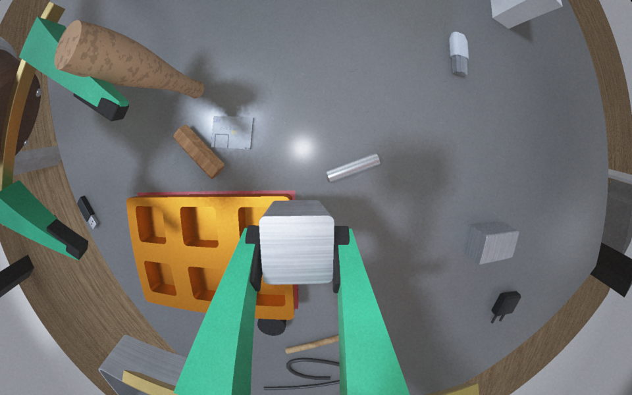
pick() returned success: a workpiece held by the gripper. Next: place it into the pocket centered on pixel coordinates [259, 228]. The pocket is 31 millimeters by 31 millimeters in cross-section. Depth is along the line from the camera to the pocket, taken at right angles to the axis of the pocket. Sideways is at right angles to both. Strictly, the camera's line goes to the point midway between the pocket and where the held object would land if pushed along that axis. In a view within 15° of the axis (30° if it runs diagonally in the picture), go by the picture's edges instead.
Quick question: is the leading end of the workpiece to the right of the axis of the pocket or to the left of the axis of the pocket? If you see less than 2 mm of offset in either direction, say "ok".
right
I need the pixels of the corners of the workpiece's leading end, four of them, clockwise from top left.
(271, 200), (320, 199), (320, 247), (273, 247)
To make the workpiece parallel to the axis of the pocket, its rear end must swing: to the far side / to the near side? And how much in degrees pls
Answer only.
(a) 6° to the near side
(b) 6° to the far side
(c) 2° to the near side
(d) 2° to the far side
d
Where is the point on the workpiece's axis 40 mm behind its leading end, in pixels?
(297, 245)
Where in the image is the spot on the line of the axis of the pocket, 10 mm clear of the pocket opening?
(256, 232)
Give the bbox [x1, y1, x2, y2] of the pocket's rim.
[237, 206, 282, 250]
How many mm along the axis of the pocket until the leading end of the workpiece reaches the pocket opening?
19.2 mm
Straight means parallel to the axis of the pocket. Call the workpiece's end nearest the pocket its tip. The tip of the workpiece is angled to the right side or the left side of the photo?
It is angled to the left side.
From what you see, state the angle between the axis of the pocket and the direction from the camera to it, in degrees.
19°
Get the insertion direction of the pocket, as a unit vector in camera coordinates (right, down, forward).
[-0.03, -0.13, 0.99]
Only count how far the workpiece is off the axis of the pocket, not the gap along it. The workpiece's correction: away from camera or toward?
Away from the camera.
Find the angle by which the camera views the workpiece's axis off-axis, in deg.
13°
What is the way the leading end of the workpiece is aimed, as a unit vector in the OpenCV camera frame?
[-0.09, -0.12, 0.99]
